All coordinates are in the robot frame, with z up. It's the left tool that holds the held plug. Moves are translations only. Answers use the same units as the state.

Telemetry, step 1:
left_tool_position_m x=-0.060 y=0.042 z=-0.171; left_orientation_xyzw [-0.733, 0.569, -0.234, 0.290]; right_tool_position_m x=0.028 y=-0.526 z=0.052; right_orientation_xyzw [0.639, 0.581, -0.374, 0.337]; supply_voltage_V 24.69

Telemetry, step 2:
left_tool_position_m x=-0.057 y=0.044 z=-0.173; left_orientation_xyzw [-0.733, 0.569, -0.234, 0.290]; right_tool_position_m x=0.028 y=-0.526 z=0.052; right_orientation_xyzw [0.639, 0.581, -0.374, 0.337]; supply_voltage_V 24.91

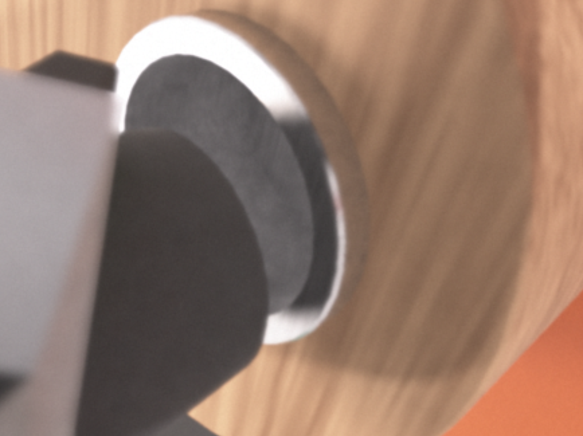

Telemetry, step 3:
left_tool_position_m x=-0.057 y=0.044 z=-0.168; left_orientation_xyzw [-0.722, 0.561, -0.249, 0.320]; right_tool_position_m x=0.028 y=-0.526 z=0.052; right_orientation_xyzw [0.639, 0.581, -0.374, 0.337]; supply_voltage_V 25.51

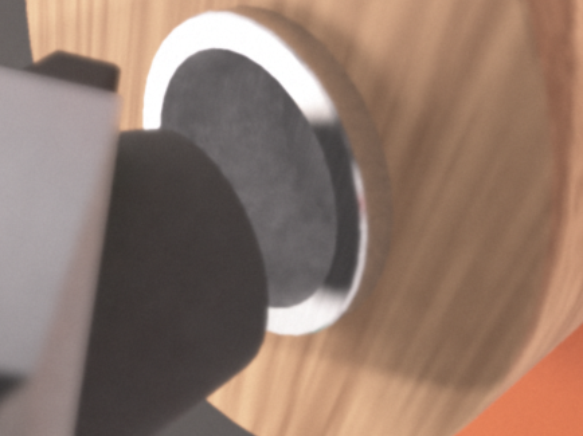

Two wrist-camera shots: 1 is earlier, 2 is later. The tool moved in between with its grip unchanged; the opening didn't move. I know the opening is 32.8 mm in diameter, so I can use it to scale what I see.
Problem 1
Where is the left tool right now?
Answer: x=-0.057 y=0.044 z=-0.168
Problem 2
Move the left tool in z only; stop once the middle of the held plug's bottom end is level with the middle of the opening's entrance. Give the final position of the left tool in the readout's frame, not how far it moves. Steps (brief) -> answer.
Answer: Now at x=-0.057 y=0.044 z=-0.168
Move by x=0.000 y=0.000 z=-0.010
x: -0.057 + 0.000 = -0.057
y: 0.044 + 0.000 = 0.044
z: -0.168 - 0.010 = -0.178
Answer: x=-0.057 y=0.044 z=-0.178
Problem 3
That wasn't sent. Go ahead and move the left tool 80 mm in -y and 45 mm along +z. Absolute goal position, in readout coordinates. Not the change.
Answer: x=-0.057 y=-0.036 z=-0.123
